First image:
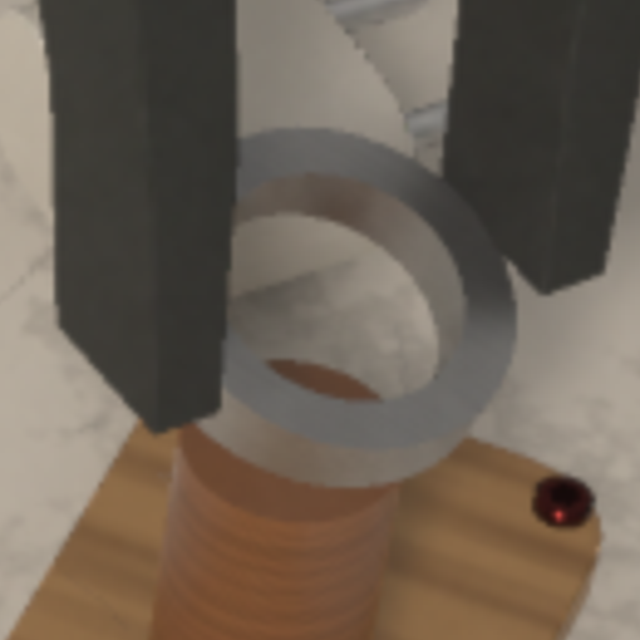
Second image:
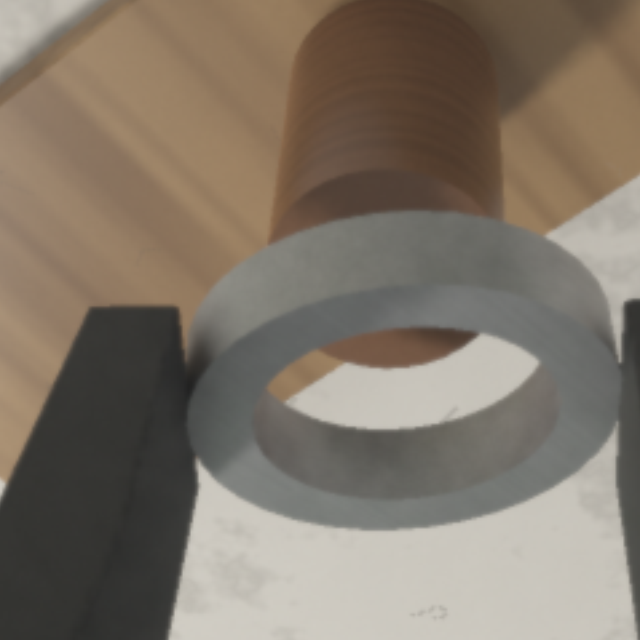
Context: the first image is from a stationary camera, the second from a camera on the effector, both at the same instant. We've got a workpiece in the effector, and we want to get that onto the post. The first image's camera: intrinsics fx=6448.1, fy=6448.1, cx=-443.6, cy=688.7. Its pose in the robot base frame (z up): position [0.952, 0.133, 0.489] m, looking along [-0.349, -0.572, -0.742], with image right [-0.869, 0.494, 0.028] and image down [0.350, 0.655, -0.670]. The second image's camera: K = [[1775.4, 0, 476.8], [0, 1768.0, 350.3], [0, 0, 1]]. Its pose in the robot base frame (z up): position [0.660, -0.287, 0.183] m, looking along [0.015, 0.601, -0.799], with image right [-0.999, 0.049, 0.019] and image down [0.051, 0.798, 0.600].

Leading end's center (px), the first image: x=313, y=326
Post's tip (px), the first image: x=292, y=440
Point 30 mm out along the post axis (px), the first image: x=329, y=211
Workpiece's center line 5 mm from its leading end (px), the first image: x=331, y=299
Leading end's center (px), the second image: x=400, y=346
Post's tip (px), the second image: x=386, y=272
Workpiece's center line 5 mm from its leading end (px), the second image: x=405, y=395
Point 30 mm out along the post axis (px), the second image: x=378, y=496
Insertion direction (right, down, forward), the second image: [-0.02, -0.60, 0.80]
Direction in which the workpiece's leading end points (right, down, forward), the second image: [-0.10, -0.81, 0.58]
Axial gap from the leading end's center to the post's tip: 13 mm
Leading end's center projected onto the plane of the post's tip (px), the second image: x=403, y=257
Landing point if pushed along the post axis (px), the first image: x=297, y=424
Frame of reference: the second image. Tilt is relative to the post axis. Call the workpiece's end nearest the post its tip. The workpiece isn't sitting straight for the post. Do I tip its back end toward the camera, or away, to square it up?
Toward
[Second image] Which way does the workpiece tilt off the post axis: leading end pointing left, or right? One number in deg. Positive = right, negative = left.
-6
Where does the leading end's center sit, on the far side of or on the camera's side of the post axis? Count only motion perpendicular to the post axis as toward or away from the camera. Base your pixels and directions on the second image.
Camera's side
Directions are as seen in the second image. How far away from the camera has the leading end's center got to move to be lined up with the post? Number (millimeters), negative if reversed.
+2
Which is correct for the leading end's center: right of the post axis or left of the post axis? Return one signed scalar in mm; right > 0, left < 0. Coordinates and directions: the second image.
+1
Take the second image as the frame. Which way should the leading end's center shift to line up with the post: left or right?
Left
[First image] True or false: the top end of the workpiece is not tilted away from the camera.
True
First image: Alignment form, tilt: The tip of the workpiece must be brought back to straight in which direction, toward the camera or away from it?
The tip must be brought back 11° toward the camera.
